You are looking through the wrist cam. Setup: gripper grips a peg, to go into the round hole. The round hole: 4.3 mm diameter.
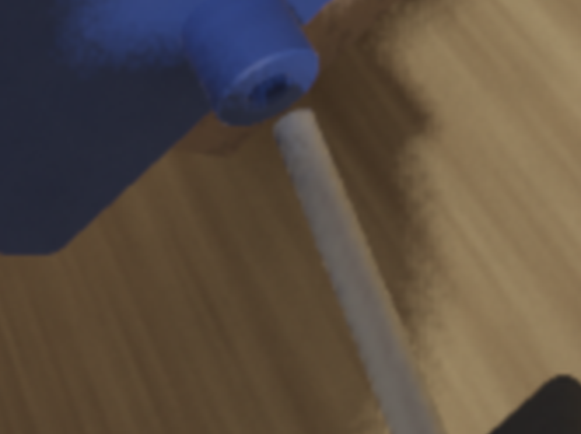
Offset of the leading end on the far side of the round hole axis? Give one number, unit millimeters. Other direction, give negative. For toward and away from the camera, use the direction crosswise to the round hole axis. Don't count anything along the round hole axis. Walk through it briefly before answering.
Leading end at (293, 123), round hole at (270, 91)
Gap along the axis ≈ 5.5 mm
Pushed straight in, it lands at (268, 77)
Its miss has a component of 12.9 px toward the camera
Scale that way ≈ 4.8 px/mm
Offset = 12.9 / 4.8 = 2.7 mm
=> -2.7

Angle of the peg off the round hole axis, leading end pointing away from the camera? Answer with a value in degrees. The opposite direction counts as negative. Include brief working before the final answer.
Leading end at (293, 123)
20 mm back along its center line: (378, 334)
If it were straight, that would be at (399, 323)
The difference has a component of 1.7 px toward the camera
At about 3.39 px/mm, that's 1.7 / 3.39 = 0.5 mm
Its rear end leans asin(0.5 / 20) = 1° that way, so its leading end points away from the camera
=> +1
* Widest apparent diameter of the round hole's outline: 45 px
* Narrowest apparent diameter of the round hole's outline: 20 px
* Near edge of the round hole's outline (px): (265, 82)
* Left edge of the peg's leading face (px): (273, 133)
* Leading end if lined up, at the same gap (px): (294, 136)
